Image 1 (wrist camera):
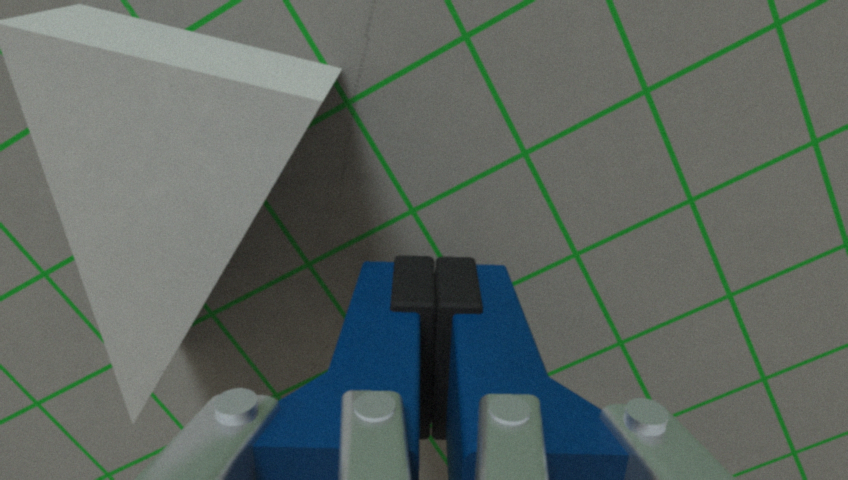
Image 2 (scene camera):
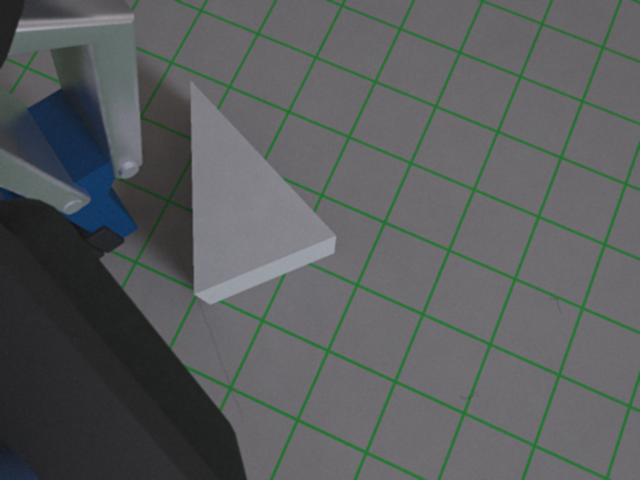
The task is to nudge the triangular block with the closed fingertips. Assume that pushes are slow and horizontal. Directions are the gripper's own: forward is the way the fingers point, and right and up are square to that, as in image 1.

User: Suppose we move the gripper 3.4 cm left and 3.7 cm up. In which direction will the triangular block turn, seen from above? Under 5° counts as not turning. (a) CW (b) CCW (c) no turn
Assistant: b
